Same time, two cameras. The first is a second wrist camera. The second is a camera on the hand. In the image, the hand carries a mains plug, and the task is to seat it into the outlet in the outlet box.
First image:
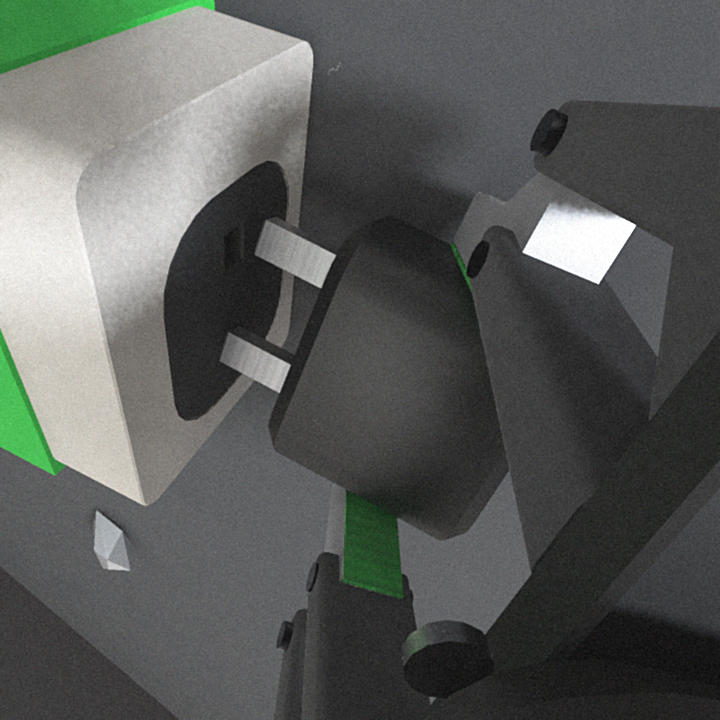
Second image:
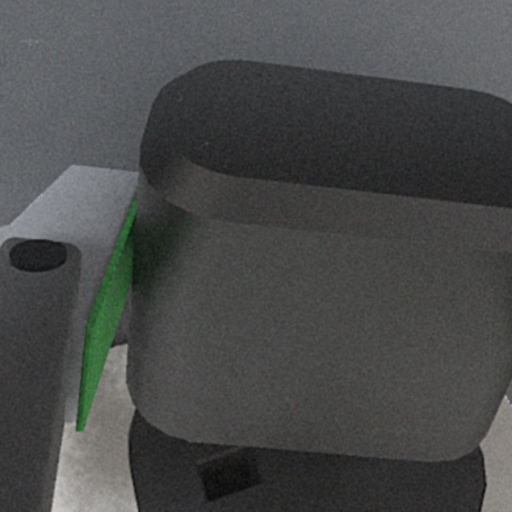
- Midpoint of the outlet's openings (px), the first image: [234, 298]
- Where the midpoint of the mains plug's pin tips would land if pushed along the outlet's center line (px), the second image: [290, 444]
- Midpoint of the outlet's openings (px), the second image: [306, 444]
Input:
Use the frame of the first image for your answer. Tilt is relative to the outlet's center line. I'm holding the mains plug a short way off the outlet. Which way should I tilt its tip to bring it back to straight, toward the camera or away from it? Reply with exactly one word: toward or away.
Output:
away
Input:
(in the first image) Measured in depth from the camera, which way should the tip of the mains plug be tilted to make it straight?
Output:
Away from the camera
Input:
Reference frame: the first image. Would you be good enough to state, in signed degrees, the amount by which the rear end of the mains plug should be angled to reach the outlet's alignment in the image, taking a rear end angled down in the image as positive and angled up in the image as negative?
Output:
-4°
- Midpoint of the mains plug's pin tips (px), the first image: [244, 290]
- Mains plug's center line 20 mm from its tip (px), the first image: [343, 342]
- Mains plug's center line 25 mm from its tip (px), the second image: [321, 314]
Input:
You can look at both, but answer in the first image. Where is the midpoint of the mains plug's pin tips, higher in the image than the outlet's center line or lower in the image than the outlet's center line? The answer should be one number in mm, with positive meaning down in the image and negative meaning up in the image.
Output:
-2
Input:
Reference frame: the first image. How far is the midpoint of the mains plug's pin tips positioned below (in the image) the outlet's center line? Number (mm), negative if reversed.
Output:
-2
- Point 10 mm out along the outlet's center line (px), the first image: [283, 319]
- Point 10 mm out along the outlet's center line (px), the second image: [310, 401]
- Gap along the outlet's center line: 2 mm
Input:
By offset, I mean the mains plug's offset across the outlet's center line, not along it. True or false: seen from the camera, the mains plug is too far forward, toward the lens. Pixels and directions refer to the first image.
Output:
True
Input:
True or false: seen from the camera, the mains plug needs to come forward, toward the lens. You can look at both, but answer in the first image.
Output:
False
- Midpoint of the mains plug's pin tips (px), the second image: [291, 438]
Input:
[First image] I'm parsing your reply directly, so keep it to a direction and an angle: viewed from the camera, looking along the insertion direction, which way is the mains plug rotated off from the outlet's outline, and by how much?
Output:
clockwise 21°
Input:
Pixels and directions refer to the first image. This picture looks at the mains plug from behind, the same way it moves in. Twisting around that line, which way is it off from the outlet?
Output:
Clockwise.
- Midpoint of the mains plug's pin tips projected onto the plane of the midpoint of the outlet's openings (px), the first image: [236, 287]
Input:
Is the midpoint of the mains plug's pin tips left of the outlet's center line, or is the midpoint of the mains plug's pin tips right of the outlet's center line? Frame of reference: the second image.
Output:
Left
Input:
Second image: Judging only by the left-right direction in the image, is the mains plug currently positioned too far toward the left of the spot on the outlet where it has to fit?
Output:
Yes
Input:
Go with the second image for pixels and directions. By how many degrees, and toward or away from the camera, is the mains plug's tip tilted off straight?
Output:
3 degrees, toward the camera.
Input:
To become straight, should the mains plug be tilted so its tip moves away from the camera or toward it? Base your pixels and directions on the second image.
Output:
It should be tilted so its tip moves away from the camera.
